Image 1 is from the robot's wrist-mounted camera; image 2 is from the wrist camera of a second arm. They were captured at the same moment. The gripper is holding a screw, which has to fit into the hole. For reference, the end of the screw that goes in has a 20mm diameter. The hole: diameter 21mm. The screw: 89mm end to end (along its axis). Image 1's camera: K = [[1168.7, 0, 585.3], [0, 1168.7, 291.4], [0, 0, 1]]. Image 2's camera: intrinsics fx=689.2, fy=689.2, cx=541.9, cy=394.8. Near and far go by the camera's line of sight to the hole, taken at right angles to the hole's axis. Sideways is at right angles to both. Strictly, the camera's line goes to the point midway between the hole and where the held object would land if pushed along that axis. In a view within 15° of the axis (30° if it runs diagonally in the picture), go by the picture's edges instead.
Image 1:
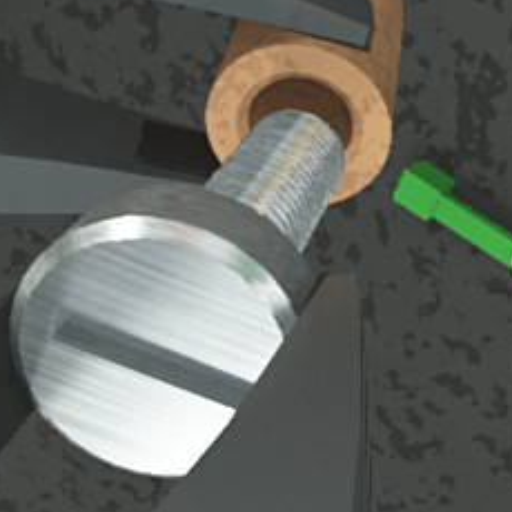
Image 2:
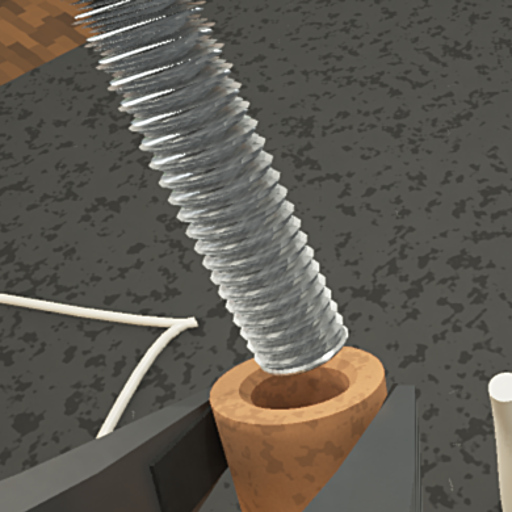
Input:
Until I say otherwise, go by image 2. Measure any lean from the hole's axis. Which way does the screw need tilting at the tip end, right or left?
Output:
Left

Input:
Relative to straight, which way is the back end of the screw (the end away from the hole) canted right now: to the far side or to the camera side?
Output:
Camera side
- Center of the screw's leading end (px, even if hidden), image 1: (296, 156)
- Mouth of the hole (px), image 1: (299, 129)
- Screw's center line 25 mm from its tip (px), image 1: (268, 197)
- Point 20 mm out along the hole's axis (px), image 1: (287, 179)
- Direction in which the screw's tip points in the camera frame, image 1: [-0.02, -0.40, 0.92]
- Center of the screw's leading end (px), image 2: (305, 350)
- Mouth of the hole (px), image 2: (299, 380)
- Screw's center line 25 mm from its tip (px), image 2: (254, 245)
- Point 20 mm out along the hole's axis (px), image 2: (281, 295)
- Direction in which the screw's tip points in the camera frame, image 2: [0.19, 0.78, 0.60]
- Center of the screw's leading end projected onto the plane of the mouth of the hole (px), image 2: (310, 378)
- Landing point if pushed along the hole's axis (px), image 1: (300, 139)

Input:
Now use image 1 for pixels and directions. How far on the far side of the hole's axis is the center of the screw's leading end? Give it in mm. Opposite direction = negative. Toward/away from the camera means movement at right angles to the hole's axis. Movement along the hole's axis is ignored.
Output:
2

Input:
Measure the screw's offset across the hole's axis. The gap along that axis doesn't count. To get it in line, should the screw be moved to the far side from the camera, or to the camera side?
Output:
To the camera side, 2 mm.
